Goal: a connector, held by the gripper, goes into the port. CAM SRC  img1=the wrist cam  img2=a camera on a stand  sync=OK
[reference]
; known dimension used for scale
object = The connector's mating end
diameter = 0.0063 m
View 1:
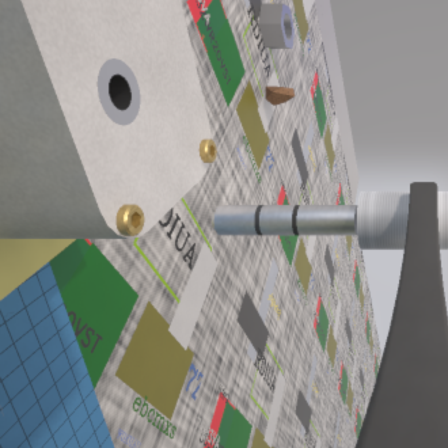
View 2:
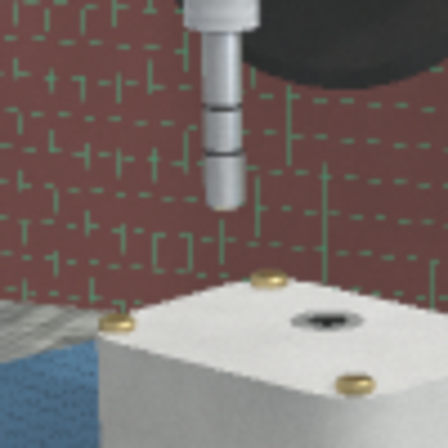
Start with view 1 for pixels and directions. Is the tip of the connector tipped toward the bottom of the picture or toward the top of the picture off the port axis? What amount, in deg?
0.0°
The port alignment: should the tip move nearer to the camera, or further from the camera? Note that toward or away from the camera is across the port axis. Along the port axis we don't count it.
nearer
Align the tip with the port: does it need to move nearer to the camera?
yes
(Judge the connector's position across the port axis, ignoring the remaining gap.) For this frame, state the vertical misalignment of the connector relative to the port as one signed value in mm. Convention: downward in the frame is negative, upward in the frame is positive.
-25 mm
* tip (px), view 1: (216,220)
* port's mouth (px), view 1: (120,92)
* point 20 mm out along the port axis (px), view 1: (226,92)
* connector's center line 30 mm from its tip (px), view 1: (361,220)
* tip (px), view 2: (224,207)
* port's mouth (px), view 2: (327,320)
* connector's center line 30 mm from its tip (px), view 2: (221,24)
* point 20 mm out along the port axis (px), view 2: (326,198)
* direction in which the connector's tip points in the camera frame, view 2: [0.01, 0.92, 0.40]
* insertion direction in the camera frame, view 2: [0.01, 0.92, 0.40]
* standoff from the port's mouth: 14 mm
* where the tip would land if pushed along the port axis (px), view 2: (226,289)
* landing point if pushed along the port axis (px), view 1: (149,220)
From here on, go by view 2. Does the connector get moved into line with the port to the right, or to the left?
right
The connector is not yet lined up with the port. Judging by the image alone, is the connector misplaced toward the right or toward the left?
Toward the left
